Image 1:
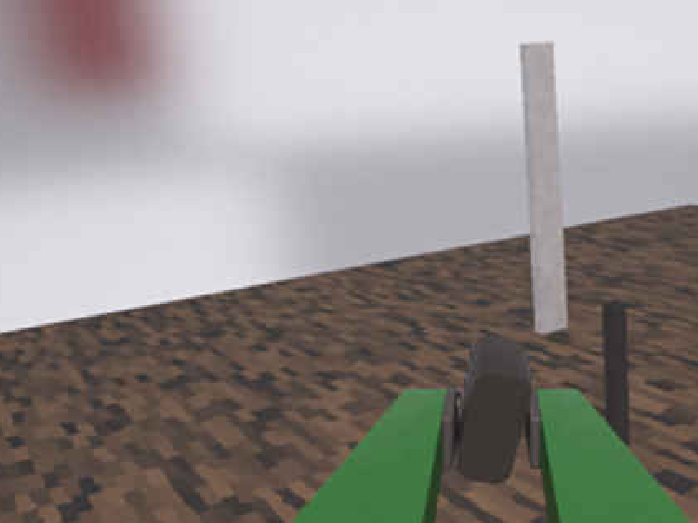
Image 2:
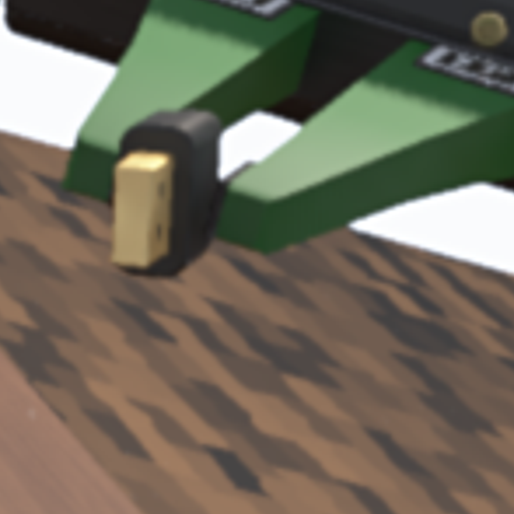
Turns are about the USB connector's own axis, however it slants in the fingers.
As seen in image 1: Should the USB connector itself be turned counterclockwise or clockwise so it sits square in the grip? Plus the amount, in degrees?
13 deg counterclockwise

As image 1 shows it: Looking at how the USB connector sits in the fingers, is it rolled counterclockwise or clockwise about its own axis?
Clockwise

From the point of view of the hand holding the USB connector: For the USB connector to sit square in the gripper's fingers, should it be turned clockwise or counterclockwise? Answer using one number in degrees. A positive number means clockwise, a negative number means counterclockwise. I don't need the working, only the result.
-13

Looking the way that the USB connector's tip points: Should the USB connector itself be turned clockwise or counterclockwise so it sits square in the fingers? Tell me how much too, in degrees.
13 deg counterclockwise
